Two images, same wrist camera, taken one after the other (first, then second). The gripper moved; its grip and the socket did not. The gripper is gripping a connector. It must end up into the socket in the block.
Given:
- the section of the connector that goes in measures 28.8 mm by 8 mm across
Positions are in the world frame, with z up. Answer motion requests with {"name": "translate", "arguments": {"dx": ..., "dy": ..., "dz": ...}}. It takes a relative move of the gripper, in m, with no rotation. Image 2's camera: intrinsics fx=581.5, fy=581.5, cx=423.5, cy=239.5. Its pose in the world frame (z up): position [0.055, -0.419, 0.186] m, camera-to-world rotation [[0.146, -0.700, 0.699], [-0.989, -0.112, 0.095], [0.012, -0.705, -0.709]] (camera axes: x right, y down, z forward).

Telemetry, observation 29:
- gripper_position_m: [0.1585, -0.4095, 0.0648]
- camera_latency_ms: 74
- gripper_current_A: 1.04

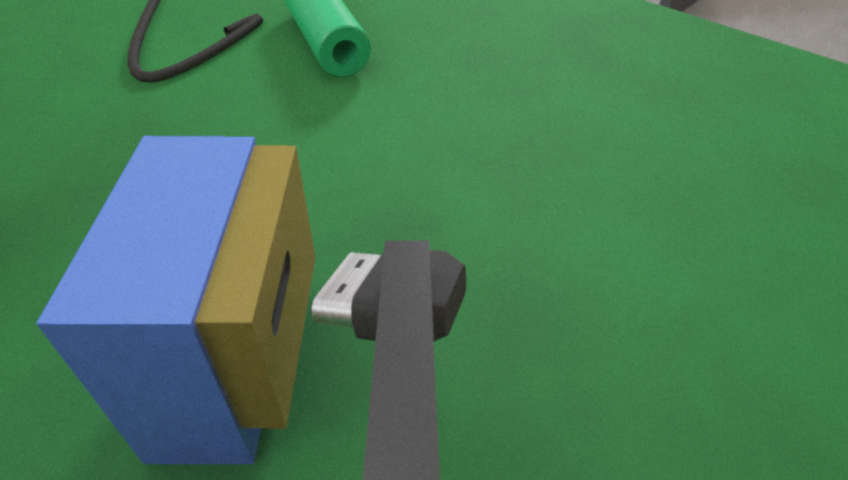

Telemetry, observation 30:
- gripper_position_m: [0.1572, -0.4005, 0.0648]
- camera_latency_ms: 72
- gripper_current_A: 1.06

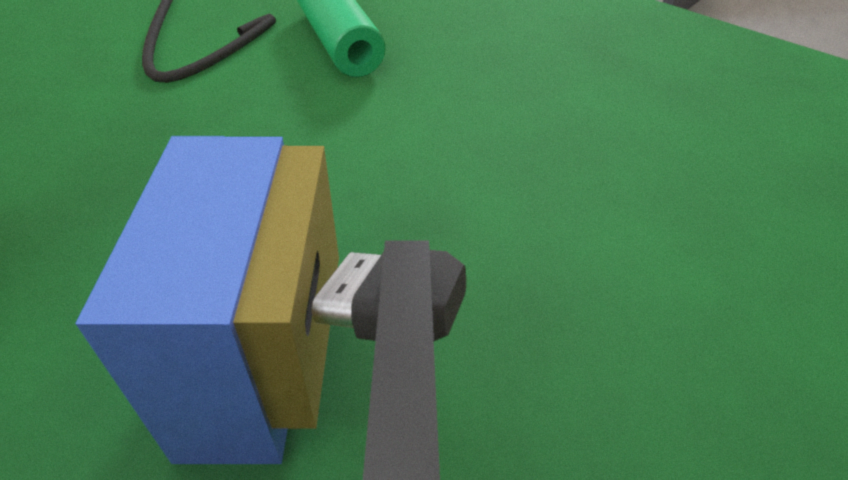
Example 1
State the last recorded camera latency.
72 ms

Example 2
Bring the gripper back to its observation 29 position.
{"name": "translate", "arguments": {"dx": 0.0013, "dy": -0.0090, "dz": 0.0000}}

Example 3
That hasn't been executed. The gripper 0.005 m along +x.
{"name": "translate", "arguments": {"dx": 0.0050, "dy": 0.0000, "dz": 0.0000}}
